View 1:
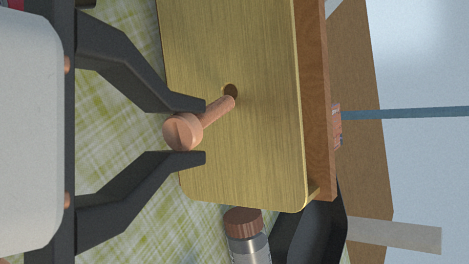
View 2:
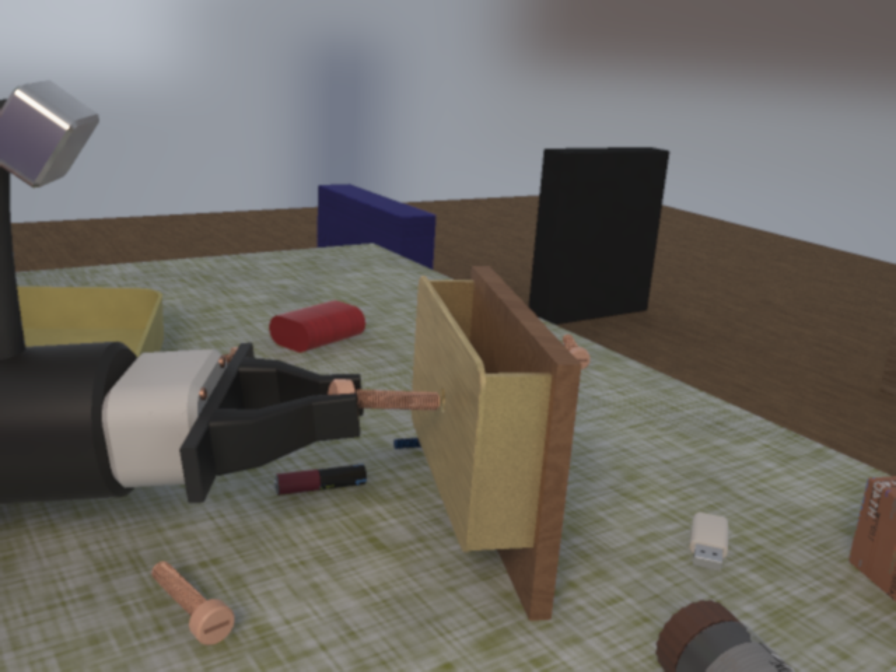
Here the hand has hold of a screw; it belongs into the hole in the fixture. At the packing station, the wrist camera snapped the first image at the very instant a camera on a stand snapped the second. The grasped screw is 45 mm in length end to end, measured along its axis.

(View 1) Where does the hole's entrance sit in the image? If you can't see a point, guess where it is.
x=229, y=92
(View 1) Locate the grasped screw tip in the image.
x=227, y=102
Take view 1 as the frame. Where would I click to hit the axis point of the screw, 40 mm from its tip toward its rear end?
x=184, y=130
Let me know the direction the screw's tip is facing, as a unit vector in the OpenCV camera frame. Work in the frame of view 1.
[0.41, -0.35, 0.84]
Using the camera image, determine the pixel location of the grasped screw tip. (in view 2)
x=436, y=401
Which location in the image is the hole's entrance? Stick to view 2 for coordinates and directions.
x=442, y=399
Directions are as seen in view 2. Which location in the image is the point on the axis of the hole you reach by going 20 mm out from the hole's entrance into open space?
x=396, y=400
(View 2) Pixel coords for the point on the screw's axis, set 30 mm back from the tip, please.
x=368, y=399
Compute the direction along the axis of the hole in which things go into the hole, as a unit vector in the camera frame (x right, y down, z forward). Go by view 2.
[0.98, 0.00, 0.21]
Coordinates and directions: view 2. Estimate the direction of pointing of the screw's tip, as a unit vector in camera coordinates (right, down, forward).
[0.91, 0.06, 0.41]
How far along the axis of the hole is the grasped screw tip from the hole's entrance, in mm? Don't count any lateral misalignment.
3.7 mm
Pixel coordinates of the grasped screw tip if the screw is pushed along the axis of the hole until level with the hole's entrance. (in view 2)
x=444, y=401
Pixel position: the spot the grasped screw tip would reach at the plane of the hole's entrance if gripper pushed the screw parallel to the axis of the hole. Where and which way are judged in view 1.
x=232, y=101
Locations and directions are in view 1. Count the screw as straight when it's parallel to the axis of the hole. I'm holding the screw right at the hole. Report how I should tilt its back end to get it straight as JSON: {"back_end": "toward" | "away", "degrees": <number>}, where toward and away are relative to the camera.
{"back_end": "away", "degrees": 7}
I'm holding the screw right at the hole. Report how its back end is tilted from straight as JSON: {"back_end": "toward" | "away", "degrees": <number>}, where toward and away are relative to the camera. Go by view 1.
{"back_end": "toward", "degrees": 7}
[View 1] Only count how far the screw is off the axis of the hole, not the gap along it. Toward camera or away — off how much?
0.9 mm toward the camera.
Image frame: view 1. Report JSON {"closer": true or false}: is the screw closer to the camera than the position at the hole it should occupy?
{"closer": true}
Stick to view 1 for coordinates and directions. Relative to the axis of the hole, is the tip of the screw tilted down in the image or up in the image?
up
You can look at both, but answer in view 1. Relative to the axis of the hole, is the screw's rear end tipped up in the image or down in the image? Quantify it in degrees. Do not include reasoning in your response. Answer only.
down, 11°
